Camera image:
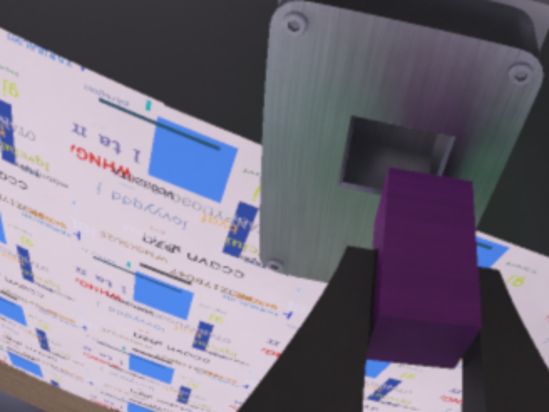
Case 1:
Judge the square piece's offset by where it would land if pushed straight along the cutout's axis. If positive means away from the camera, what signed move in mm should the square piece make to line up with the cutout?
-5.6 mm
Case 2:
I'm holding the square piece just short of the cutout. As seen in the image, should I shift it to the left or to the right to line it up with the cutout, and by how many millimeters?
To the left, 7.9 mm
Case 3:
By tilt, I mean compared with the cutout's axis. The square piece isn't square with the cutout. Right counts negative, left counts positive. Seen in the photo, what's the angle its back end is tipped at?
-2°
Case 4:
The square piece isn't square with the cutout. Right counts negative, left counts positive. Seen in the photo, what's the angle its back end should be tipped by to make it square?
2°
